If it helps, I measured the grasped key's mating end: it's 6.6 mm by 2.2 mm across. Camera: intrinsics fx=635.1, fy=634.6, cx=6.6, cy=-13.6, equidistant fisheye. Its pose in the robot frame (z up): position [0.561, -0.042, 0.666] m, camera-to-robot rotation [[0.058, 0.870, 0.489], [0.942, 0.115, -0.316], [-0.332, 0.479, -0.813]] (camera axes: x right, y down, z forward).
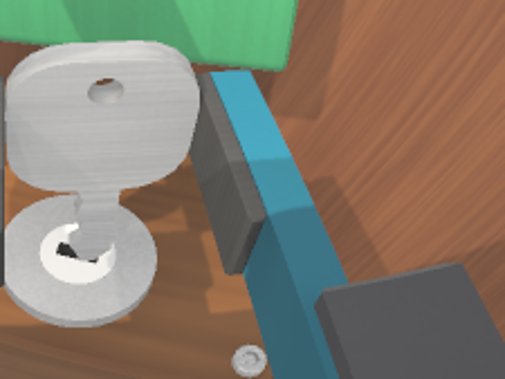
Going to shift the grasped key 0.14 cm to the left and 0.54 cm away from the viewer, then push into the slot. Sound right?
Not yet. Swing the grasped key's back end 4.5° away from the viewer, pivoting on its tip. Turn it 19.4° clockwise, as seen from its back end. Then make that move, and slide it straight in.
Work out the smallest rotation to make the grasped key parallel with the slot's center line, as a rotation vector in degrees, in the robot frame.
[0, -5, 0]
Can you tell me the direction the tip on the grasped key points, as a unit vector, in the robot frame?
[1.00, -0.05, -0.08]
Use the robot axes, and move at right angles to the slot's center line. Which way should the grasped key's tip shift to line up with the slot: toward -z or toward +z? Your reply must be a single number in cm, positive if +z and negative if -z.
-0.51
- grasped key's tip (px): [86, 254]
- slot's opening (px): [77, 252]
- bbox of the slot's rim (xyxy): [55, 242, 100, 263]
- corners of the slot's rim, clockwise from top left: [59, 242], [100, 251], [96, 263], [55, 254]
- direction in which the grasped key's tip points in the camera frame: [0.03, 0.82, 0.57]
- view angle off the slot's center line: 35.9°
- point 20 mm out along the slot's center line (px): [87, 172]
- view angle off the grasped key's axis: 31.4°
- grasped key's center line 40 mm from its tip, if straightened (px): [112, 40]
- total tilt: 4.6°
